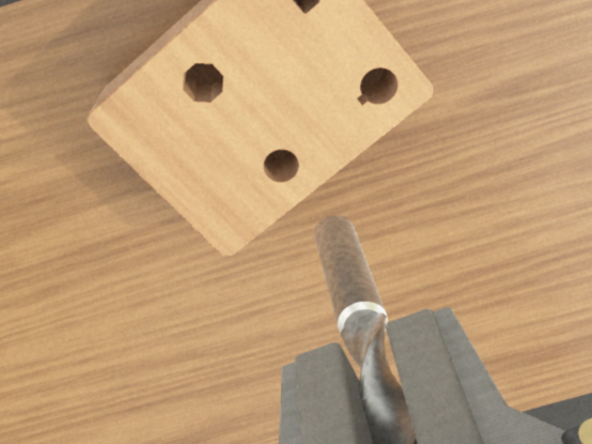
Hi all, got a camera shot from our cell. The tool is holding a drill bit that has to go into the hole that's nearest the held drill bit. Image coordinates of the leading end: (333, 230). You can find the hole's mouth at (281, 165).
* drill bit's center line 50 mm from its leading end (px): (382, 386)
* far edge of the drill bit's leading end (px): (336, 244)
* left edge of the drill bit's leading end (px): (317, 234)
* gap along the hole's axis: 41.8 mm
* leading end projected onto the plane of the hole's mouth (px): (312, 163)
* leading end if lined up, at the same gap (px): (294, 234)
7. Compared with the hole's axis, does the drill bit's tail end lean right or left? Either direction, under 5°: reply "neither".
neither
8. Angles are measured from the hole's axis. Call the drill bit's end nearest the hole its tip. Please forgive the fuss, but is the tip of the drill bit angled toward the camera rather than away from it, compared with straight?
Yes
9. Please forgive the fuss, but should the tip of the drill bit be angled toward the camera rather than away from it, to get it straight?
No
